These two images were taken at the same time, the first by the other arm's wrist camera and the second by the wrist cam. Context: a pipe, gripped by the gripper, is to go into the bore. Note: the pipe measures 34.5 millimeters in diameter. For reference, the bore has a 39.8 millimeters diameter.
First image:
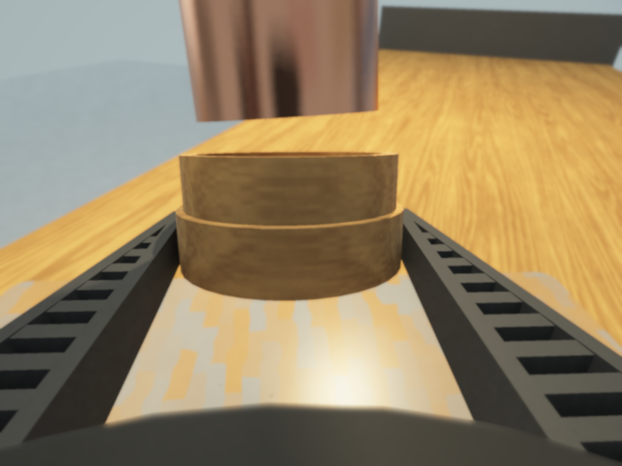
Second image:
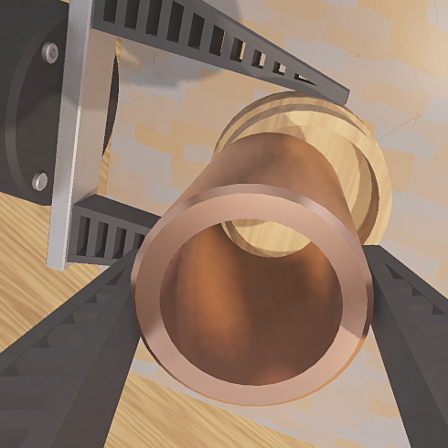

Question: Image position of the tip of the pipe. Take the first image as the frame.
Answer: x=288, y=115
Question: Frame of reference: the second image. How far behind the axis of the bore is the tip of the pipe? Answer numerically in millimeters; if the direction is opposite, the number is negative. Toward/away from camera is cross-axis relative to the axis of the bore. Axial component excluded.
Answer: -3
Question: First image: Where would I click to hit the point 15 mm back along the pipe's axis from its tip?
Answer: x=281, y=29
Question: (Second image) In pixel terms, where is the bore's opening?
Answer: x=301, y=205
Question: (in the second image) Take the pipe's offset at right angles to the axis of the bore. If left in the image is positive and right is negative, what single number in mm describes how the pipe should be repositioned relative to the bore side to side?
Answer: -7 mm
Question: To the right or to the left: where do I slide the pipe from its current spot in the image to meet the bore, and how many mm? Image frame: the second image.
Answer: To the right, 7 mm
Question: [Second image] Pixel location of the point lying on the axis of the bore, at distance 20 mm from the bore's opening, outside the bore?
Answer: x=307, y=234
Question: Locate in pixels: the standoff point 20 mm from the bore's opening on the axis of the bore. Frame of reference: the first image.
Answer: x=288, y=54
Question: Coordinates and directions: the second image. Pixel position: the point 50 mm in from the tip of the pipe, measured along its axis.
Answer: x=254, y=289
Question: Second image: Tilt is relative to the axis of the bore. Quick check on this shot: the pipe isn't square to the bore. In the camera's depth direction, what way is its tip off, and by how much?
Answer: Away from the camera, 5.0°
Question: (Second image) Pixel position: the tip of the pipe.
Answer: x=271, y=206
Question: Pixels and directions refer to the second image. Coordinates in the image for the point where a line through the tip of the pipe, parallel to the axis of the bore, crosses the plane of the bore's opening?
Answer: x=270, y=197
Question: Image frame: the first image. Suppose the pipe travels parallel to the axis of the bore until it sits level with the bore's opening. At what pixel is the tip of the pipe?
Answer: x=288, y=154
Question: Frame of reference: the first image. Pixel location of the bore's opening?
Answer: x=290, y=153
